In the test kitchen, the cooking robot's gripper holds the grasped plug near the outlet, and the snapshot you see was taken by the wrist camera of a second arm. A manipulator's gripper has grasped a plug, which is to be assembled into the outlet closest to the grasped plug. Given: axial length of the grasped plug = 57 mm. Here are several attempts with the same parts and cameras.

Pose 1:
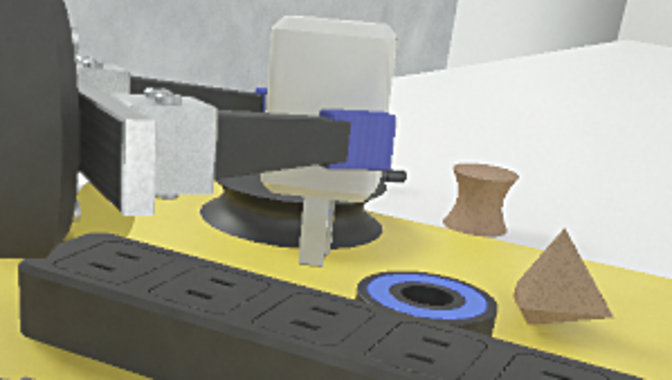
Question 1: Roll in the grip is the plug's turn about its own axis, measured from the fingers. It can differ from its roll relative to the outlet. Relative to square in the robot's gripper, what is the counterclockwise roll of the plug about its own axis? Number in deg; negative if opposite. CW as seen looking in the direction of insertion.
-32
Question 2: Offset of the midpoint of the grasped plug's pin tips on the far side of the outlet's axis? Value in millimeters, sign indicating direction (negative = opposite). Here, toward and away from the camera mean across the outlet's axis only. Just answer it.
-5.3
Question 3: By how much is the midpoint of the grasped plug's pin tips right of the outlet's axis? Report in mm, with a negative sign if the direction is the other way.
-2.1

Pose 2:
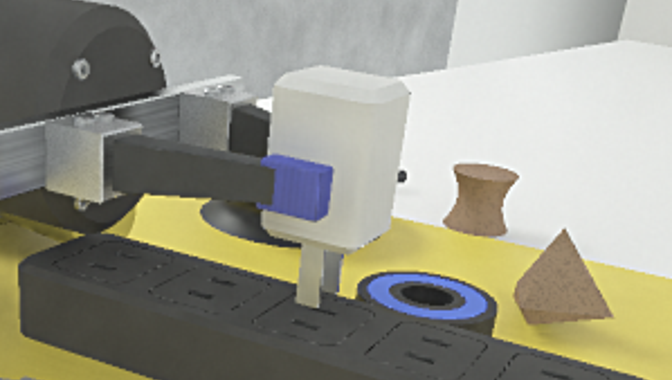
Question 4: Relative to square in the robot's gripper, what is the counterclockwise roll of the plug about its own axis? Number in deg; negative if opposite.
0
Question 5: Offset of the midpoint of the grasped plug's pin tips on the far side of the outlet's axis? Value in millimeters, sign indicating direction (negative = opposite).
0.0
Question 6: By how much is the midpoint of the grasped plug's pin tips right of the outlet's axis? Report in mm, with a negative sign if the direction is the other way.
0.0

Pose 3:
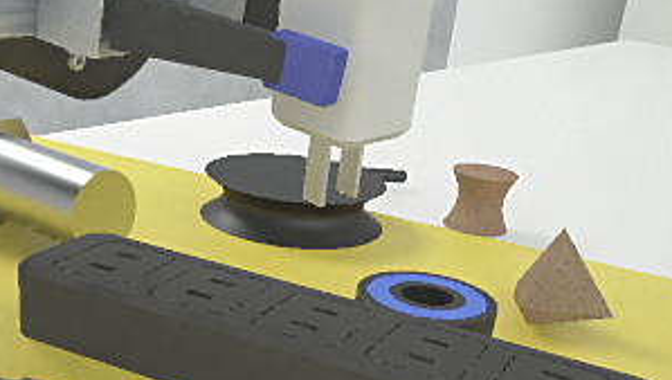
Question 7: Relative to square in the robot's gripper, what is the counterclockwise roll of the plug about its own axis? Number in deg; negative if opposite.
-18
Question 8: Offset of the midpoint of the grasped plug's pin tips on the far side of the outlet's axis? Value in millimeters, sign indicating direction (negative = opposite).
2.4
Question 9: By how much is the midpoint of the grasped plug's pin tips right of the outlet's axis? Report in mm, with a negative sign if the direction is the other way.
0.0
